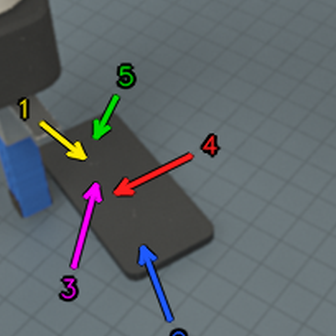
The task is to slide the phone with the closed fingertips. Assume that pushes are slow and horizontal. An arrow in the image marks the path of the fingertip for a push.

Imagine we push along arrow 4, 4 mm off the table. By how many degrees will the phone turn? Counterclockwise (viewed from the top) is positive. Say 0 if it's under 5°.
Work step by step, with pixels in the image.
The push goes from [190, 156] to [117, 192].
In the image, it goes mostly left.
The center of mass is at [121, 190].
The push's line passes through the center of mass.
Pushing left, through the center of mass, slides it with almost no turn.
Answer: 0
